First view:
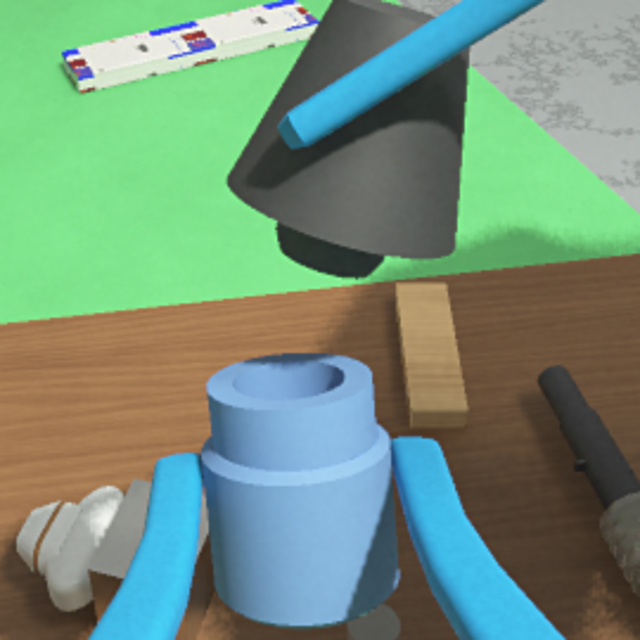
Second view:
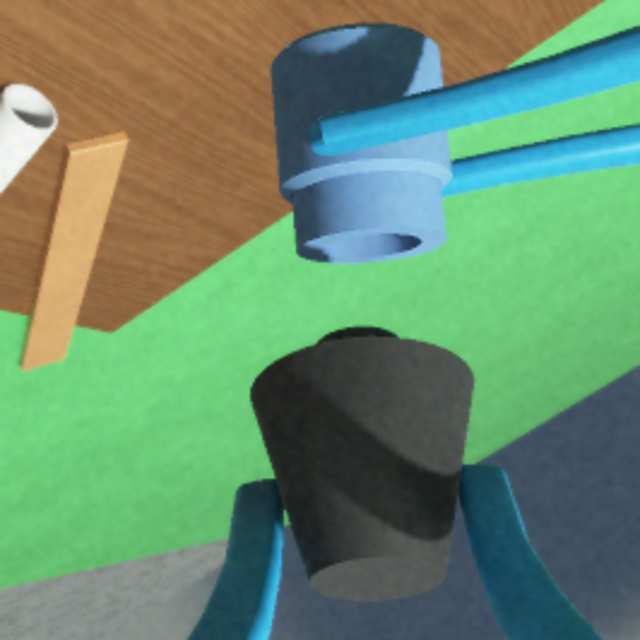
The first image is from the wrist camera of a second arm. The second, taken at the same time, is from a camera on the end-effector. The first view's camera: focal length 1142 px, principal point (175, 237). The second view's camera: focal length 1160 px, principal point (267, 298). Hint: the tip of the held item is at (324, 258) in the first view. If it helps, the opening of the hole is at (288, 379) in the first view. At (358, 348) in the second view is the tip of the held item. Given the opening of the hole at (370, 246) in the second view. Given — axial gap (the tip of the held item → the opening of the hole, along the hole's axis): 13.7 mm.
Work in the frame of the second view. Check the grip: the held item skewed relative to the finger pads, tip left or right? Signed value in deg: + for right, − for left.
0
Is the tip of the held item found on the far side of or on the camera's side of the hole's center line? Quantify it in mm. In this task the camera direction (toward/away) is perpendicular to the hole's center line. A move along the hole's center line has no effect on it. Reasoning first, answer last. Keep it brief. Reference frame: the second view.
The second view: tip at (358, 348), hole at (370, 246)
The first view: tip at (324, 258), hole at (288, 379)
Let g be the gap along the axis, d the offset away from the second view's camera, and s the offset to the right in the second view
s ≈ -2.7 mm
In the second view it looks 12.3 mm out along the axis: 0.98 g + 0.22 d = 12.3
In the first view it looks 5.3 mm across the axis (right is positive): -0.97 d - 0.24 s = 5.3
Solving: g = 13.6 mm, d = -4.8 mm
Answer: 4.8 mm to the camera's side
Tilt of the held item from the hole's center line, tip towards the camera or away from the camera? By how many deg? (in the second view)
21° away
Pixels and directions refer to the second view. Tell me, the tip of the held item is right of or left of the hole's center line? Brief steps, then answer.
Tip at (358, 348), hole at (370, 246)
Gap along the axis ≈ 13.7 mm
Pushed straight in, it lands at (348, 239)
Its miss has a component of 21.2 px left
Scale that way ≈ 7.97 px/mm
Offset = 21.2 / 7.97 = 2.7 mm
Answer: Left
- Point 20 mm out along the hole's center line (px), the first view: (273, 211)
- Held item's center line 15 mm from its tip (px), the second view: (367, 462)
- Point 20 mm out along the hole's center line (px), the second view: (384, 402)
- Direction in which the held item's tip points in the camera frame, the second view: [-0.03, -0.85, 0.53]
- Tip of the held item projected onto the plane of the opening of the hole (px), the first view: (333, 371)
